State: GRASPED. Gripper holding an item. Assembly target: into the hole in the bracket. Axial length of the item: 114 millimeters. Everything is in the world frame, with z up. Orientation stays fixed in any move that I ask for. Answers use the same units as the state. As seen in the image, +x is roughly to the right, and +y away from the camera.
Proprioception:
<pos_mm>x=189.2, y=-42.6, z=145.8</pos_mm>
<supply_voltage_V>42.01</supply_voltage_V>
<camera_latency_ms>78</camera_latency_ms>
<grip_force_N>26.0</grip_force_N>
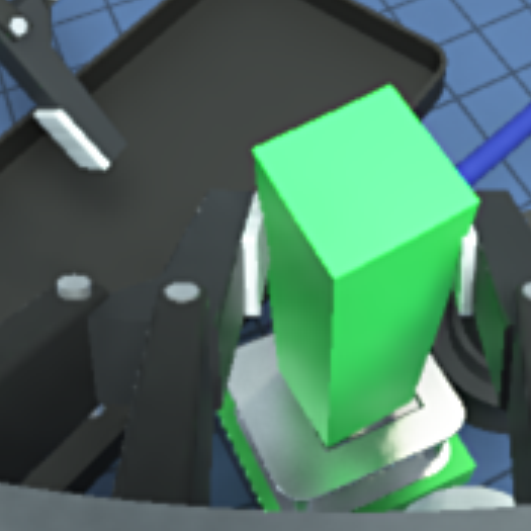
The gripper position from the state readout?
x=189.2, y=-42.6, z=145.8
